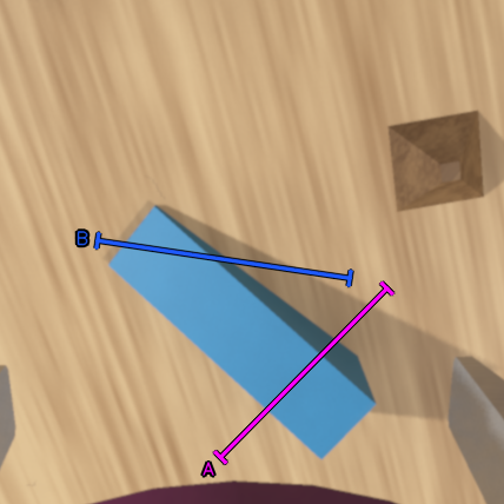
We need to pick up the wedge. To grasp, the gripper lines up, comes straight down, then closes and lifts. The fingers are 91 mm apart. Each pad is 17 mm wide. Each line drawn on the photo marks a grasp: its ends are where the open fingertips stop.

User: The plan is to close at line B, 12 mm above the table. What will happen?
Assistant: It slips out of the fingers as they lift.
